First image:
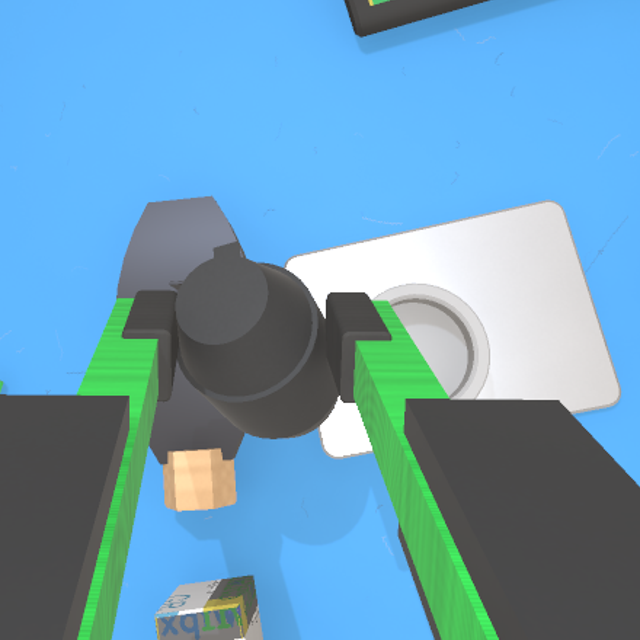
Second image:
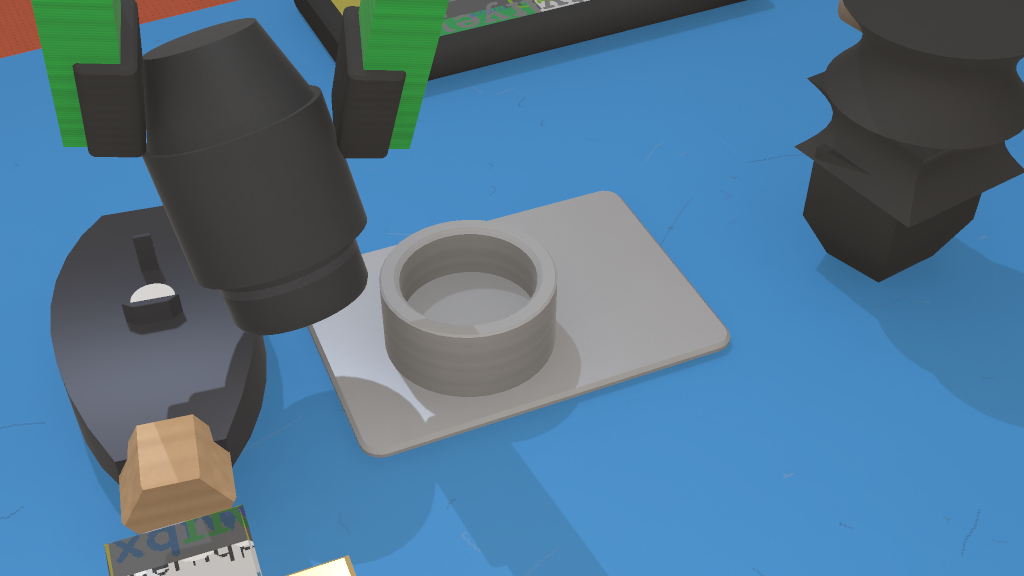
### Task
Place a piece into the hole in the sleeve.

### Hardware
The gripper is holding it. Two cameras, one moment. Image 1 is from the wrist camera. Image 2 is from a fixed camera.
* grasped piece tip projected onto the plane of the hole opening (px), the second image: (307, 328)
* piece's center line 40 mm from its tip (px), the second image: (215, 80)
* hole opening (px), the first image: (418, 351)
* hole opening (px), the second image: (468, 274)
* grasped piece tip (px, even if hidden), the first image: (290, 388)
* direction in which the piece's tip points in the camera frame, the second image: [0.28, 0.88, 0.39]

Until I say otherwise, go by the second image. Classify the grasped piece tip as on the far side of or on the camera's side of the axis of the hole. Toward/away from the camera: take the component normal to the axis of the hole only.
camera's side
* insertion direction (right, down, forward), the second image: [0.00, 0.75, 0.67]
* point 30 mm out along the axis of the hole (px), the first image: (432, 344)
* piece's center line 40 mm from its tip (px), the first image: (233, 314)
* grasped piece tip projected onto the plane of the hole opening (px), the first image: (292, 388)

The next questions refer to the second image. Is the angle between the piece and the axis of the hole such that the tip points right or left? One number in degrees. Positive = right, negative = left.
13.6

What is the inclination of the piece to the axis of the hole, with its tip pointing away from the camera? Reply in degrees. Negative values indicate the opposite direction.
-19.7

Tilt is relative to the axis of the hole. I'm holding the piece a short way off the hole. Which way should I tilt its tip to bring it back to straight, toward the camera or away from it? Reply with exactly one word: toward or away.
away
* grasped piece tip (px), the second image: (303, 301)
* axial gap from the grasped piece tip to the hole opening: 6.4 mm

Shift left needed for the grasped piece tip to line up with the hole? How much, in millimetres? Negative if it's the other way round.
-29.3

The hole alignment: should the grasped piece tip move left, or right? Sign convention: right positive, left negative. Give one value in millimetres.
29.3
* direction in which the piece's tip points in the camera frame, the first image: [0.34, 0.54, 0.77]

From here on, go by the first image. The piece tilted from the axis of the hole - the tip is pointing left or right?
right
